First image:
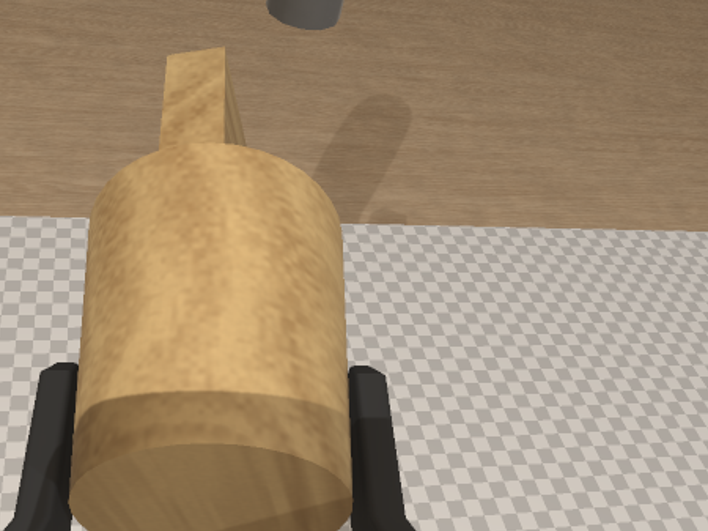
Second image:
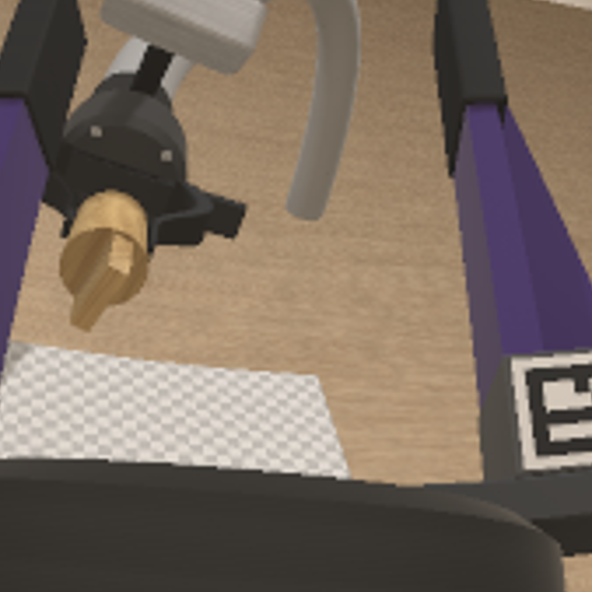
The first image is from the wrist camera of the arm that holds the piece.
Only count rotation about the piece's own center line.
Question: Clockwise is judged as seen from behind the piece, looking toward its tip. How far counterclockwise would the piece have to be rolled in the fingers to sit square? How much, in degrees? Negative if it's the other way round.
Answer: -12
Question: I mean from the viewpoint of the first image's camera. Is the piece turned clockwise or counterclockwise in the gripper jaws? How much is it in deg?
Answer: Counterclockwise, 12°
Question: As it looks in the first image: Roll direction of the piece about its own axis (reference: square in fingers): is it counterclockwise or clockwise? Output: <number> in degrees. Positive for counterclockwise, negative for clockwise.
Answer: +12
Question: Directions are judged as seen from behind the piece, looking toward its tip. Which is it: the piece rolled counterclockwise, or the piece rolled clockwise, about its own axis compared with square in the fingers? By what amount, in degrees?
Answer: Counterclockwise, 12°
